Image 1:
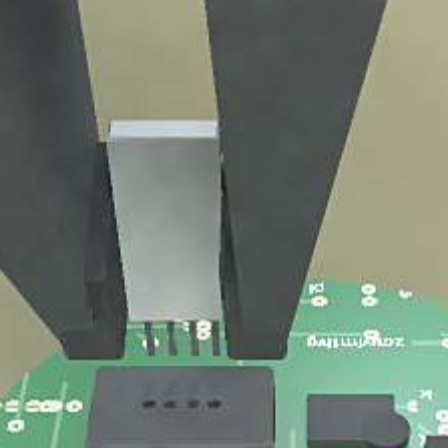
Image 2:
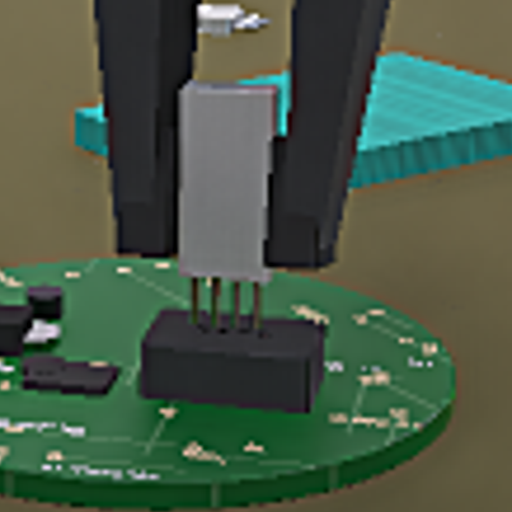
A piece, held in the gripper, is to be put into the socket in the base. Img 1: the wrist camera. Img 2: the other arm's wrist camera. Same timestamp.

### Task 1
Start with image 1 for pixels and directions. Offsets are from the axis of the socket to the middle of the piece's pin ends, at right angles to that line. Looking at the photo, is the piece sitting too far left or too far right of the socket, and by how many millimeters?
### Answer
Too far right, 0.9 mm
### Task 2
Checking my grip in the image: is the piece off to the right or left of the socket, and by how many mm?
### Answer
Right, 0.9 mm
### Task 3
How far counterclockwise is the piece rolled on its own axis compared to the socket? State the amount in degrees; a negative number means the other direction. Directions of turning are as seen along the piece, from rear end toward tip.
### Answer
0
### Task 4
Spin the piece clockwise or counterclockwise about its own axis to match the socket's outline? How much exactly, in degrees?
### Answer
0°
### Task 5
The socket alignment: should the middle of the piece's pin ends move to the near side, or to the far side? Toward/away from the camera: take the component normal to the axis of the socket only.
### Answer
Near side
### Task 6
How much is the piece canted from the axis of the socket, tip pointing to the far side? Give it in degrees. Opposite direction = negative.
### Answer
0
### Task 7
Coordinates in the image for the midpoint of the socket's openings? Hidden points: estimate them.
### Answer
(181, 403)
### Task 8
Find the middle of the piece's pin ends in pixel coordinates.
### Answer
(184, 353)
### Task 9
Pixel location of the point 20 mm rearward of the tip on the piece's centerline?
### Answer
(171, 212)
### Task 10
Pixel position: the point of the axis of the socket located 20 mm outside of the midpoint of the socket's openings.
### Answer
(167, 265)
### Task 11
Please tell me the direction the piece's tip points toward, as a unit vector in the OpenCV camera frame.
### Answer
[0.00, 0.67, 0.74]
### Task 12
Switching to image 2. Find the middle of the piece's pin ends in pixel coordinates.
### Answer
(225, 325)
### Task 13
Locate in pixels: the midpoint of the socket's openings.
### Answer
(233, 331)
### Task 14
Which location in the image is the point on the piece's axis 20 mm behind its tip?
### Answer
(228, 168)
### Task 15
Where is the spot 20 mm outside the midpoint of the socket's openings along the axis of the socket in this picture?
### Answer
(237, 177)
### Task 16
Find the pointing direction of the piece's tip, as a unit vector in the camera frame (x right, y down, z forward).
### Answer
[0.01, 0.95, 0.30]
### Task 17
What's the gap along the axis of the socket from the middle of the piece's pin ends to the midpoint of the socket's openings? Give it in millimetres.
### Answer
2.8 mm
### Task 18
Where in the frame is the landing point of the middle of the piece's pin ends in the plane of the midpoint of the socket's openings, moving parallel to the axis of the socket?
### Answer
(224, 346)
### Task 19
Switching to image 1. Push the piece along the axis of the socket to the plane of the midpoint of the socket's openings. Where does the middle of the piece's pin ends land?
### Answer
(186, 371)
